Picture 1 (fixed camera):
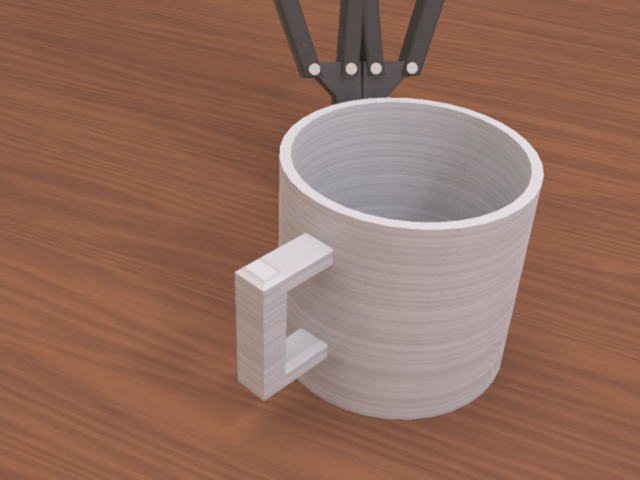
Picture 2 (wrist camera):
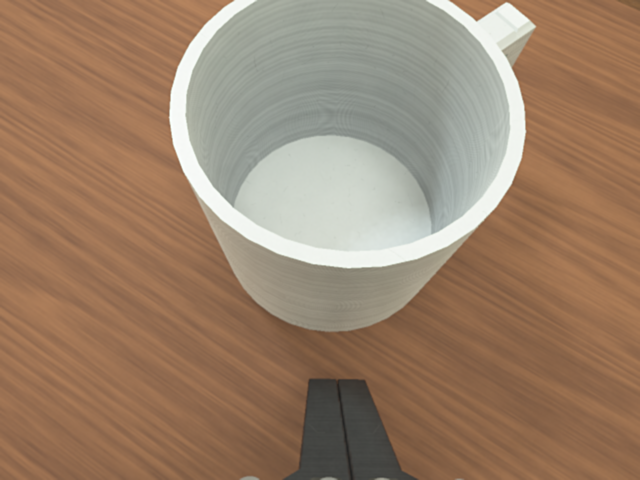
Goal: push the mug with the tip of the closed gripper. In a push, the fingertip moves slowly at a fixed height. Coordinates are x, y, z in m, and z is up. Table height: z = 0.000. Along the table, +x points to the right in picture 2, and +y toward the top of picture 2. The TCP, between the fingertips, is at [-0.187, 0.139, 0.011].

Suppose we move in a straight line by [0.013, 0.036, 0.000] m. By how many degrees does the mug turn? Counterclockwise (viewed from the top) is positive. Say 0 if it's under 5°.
6

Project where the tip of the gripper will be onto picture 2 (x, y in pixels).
[373, 291]

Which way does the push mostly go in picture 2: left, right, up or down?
up

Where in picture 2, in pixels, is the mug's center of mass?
[350, 177]
